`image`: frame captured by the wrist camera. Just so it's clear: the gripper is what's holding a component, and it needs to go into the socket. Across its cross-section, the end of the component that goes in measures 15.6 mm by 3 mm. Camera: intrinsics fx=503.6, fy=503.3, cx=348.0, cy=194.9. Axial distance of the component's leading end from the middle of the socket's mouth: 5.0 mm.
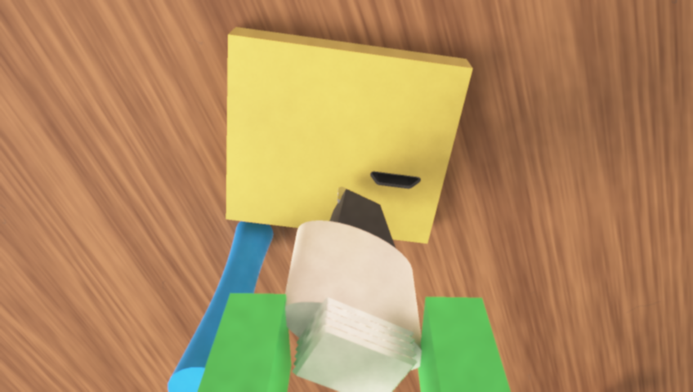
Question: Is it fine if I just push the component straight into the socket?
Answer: No. Turn the component 20.0° counterclockwise, as seen from its back end. Shift the component 13.4 mm right and 2.9 mm closer to the camera. Then slide it straight in.
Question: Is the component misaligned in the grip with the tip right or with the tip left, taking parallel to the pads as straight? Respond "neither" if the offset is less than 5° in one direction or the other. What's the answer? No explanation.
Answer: neither
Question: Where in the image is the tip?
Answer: (356, 196)
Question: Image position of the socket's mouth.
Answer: (394, 180)
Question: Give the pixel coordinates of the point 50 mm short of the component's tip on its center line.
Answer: (355, 294)
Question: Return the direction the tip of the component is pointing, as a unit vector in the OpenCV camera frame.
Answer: [0.02, -0.50, 0.86]
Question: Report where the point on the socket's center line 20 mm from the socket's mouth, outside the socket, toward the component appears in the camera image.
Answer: (398, 210)
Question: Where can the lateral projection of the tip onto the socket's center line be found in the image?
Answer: (395, 187)
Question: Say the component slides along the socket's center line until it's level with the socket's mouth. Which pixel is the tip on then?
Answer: (357, 189)
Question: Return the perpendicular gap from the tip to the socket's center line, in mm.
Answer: 13.7 mm
